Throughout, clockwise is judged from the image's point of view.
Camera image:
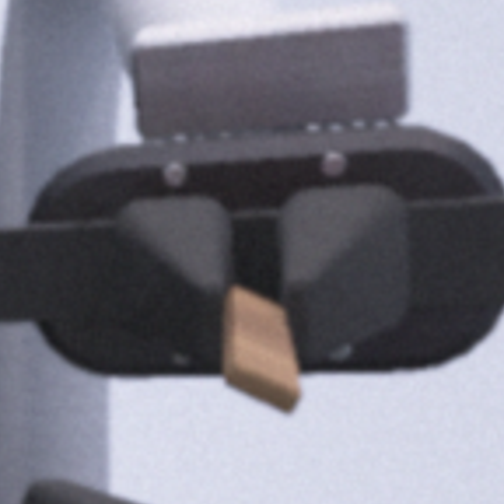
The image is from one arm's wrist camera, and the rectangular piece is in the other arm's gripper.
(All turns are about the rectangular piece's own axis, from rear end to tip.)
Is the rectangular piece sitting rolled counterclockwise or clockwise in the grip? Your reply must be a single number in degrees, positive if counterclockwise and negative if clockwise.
-29.2

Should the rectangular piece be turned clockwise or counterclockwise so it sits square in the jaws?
Counterclockwise
